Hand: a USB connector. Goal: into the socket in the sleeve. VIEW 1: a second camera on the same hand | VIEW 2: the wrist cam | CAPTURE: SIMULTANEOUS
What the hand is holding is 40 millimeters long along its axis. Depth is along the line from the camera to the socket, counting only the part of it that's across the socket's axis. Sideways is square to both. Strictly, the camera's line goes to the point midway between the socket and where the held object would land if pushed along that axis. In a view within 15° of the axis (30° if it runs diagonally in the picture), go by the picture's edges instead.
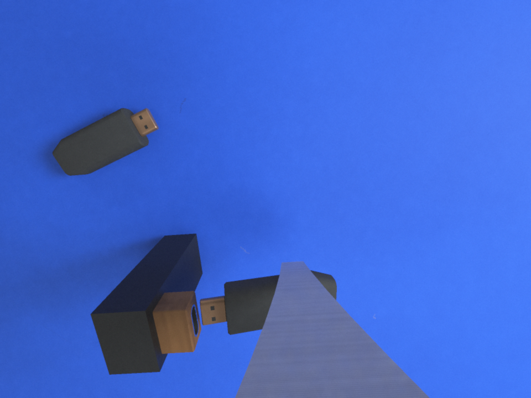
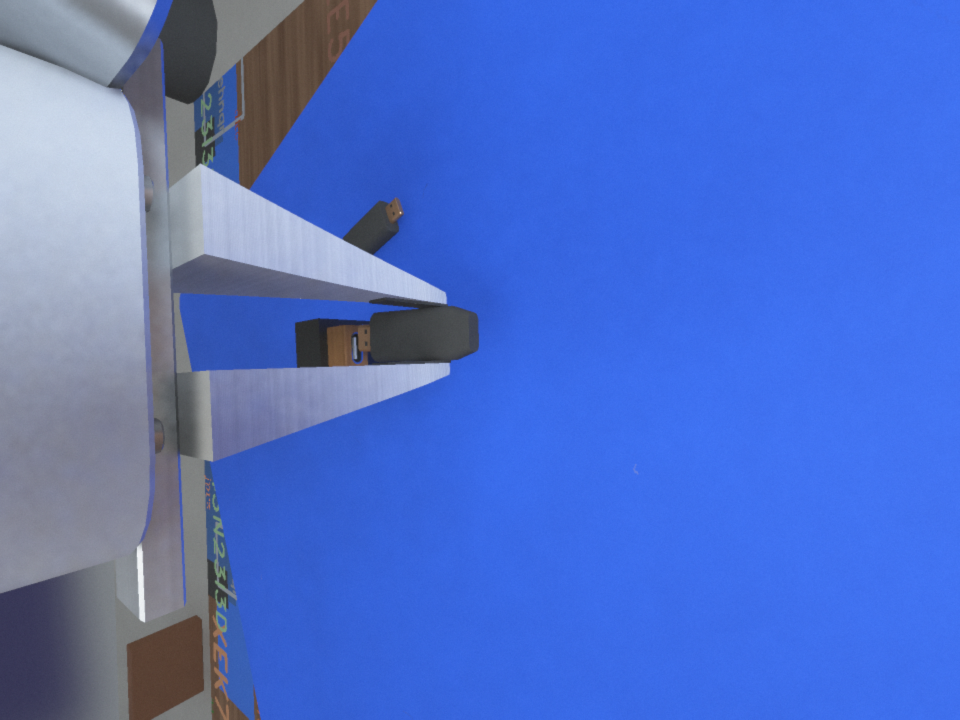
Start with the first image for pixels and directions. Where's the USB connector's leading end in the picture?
[201, 312]
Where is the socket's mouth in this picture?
[194, 320]
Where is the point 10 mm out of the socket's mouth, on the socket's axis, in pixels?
[229, 318]
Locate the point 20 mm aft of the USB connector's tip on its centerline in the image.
[269, 301]
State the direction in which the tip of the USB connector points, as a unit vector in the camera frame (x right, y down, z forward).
[-0.98, 0.08, -0.17]
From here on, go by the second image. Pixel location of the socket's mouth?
[356, 348]
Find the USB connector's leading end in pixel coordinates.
[360, 338]
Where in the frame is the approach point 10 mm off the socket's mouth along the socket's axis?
[377, 345]
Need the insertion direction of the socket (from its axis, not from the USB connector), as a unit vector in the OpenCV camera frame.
[-0.79, 0.05, 0.62]
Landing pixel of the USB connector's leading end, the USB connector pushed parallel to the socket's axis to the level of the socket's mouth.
[355, 338]
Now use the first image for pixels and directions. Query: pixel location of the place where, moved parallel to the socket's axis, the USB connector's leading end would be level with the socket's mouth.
[193, 312]
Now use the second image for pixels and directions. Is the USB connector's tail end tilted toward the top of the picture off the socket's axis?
no
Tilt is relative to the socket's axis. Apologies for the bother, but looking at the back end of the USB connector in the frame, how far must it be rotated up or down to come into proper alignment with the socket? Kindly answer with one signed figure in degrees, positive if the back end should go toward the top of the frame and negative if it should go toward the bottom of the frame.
+2.9°
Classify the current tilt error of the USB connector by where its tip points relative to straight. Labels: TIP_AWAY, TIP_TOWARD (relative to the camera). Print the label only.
TIP_TOWARD
